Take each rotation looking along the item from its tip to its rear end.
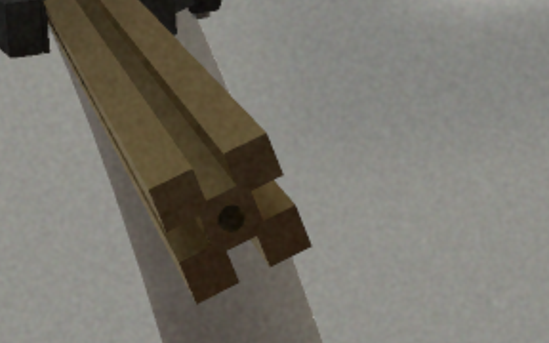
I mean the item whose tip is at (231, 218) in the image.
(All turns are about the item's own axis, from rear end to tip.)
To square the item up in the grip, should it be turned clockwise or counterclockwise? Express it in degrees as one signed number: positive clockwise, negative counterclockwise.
+18
